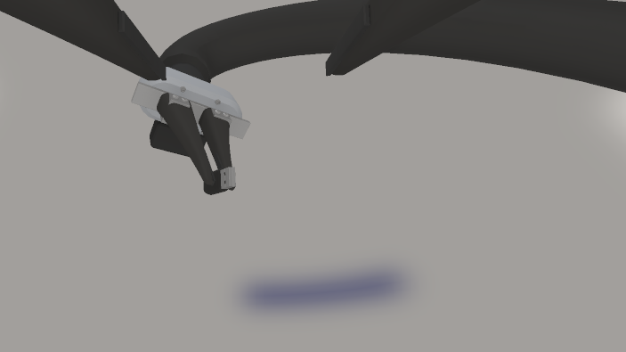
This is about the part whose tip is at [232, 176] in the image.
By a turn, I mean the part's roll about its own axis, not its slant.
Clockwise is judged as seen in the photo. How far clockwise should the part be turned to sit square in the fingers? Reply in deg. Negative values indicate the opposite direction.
12
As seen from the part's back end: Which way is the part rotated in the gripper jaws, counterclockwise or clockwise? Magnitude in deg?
Clockwise, 12 deg
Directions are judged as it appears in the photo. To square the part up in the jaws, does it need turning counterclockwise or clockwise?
Clockwise
